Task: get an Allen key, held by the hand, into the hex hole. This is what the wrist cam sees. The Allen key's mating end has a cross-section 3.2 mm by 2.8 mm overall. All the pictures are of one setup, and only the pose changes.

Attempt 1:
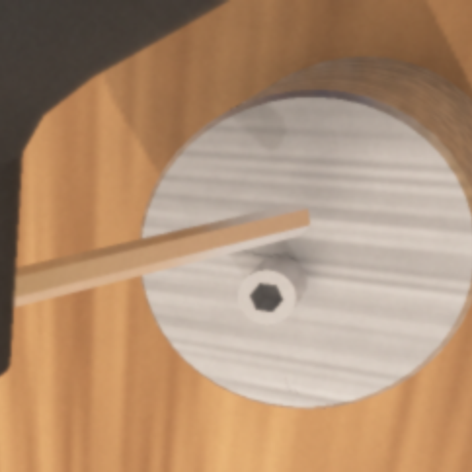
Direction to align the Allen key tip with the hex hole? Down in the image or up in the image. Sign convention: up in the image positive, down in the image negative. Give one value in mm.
-9.3
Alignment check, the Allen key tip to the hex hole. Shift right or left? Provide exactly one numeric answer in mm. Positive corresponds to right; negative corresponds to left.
-1.6

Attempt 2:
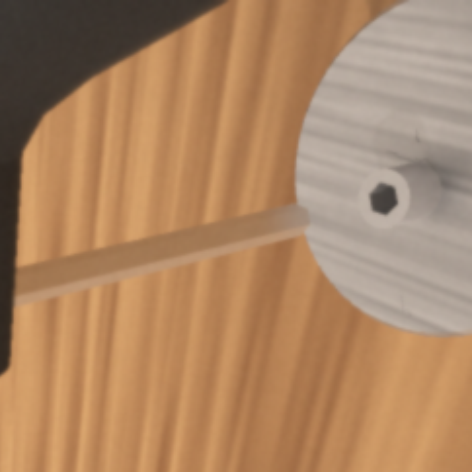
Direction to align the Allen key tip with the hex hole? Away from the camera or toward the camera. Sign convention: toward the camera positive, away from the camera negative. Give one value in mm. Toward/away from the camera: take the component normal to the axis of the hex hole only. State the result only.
0.0
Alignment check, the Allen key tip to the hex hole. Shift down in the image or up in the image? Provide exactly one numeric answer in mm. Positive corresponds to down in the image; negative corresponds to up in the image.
0.0

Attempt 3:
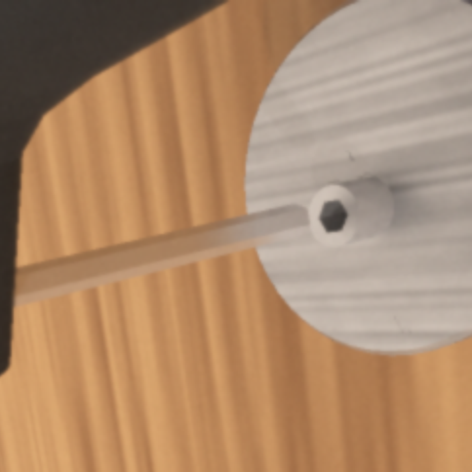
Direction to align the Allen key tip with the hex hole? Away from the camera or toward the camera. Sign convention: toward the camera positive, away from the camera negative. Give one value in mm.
1.3
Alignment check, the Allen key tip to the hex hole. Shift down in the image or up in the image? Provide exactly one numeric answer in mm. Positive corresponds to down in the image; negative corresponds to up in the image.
0.5

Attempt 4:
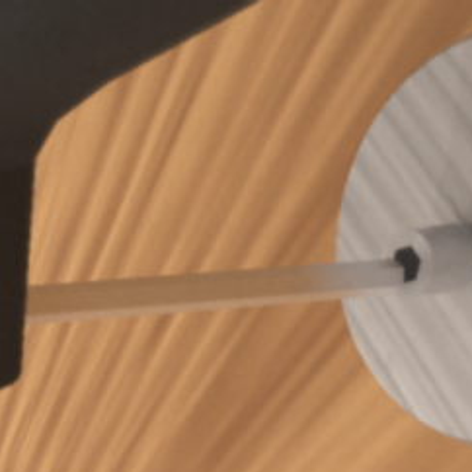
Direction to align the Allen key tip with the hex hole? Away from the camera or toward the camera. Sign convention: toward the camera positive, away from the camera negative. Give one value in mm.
1.1
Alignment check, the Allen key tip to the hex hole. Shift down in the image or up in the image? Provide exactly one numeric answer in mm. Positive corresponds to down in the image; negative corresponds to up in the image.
-0.9

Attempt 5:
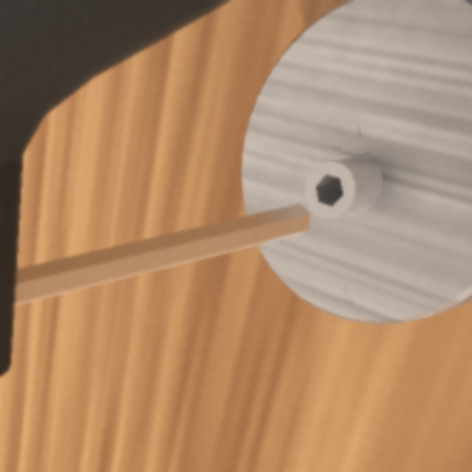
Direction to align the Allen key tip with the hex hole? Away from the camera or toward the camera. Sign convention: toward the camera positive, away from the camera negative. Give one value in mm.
-4.4
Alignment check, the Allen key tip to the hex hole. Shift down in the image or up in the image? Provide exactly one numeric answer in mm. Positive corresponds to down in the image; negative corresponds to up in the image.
-2.2

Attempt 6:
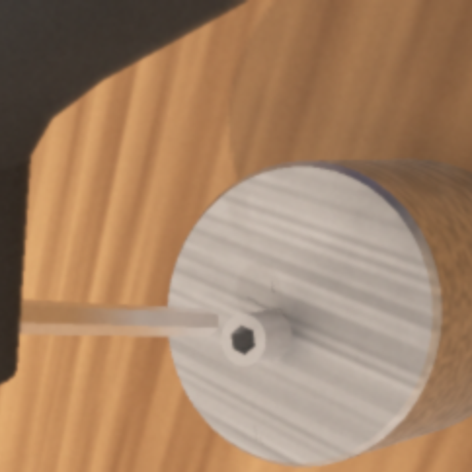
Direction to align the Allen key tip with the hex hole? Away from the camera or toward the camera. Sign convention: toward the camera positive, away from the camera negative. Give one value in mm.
0.5
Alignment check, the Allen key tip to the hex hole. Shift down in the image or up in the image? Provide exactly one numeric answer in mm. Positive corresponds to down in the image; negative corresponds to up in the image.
2.6

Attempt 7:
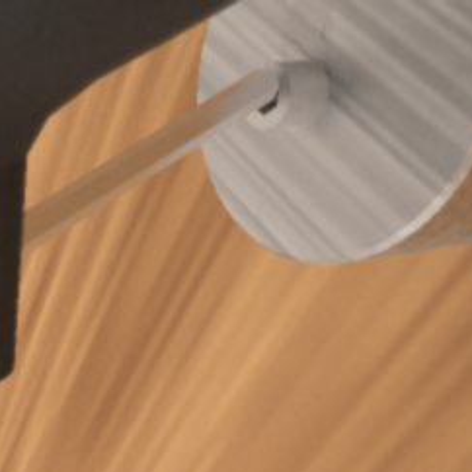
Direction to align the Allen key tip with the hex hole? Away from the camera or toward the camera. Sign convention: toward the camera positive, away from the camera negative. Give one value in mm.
-0.9
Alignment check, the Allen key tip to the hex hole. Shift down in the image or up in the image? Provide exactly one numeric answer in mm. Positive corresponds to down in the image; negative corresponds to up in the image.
1.2

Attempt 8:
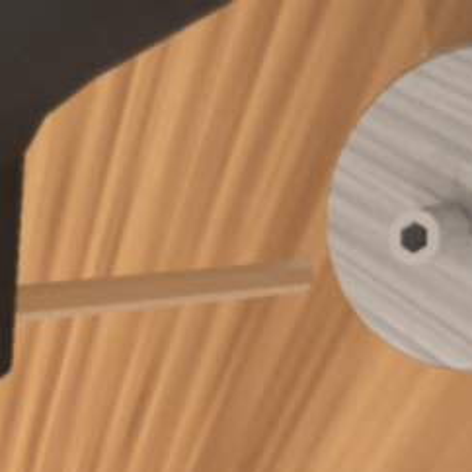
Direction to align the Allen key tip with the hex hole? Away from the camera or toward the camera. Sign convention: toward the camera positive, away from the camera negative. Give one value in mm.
-0.9
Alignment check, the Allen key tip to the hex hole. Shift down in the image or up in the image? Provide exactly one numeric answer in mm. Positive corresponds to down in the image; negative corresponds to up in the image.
-1.1
